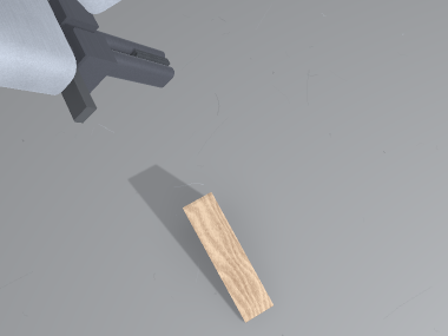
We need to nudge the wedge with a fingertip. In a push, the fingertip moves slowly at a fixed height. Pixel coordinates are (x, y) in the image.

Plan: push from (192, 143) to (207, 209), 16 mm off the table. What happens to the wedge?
It slides along with almost no turn.
